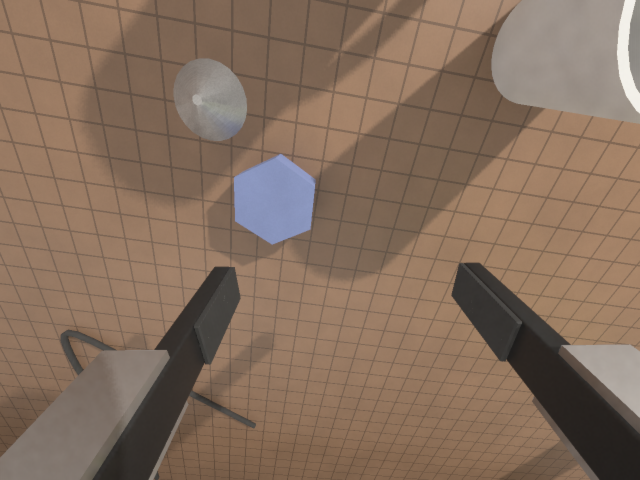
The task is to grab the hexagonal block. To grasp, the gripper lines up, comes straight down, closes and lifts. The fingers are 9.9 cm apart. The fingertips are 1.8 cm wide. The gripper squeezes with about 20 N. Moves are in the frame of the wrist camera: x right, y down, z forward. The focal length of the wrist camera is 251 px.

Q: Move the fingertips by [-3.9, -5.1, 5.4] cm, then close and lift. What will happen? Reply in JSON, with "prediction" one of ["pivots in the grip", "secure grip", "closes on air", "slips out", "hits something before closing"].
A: {"prediction": "secure grip"}

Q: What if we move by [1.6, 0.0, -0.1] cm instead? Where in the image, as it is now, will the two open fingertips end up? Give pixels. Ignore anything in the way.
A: [271, 284] and [490, 280]

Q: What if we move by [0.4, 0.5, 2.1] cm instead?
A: [257, 284] and [440, 281]
